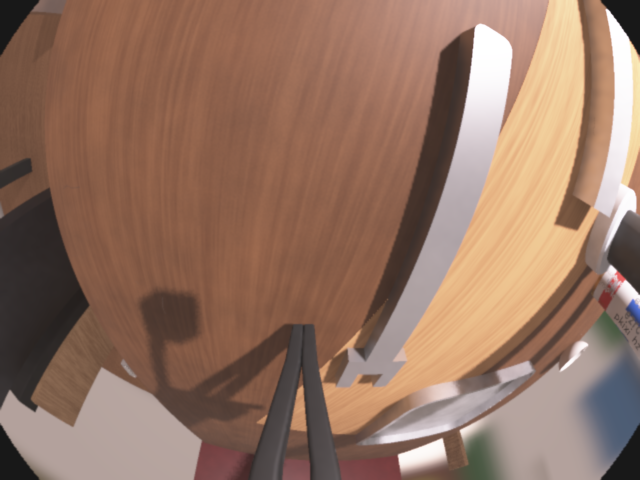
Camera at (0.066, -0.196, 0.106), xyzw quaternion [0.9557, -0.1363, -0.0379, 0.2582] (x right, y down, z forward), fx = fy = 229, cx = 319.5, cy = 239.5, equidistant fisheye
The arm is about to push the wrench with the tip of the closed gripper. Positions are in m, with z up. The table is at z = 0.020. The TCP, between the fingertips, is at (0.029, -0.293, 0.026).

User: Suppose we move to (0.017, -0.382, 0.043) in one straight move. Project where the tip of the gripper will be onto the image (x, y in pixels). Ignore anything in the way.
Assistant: (325, 407)

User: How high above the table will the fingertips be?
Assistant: 0.023 m

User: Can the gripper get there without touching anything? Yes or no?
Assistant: Yes

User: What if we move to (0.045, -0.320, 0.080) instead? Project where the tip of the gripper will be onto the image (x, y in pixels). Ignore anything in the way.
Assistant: (349, 432)

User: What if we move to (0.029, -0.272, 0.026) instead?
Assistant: (290, 304)

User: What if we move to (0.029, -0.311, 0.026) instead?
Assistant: (313, 346)

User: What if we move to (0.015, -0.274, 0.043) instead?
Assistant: (262, 336)
